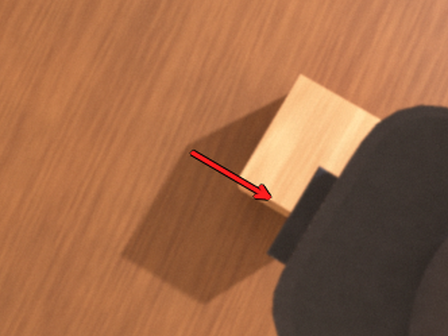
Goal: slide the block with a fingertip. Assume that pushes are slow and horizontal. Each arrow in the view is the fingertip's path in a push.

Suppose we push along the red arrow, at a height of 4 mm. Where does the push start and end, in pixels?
From (192, 152) to (267, 196)

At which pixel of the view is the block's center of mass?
(308, 155)

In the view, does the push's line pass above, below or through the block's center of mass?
Below it

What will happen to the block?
It slides, and turns counterclockwise by about 40° (seen from above).
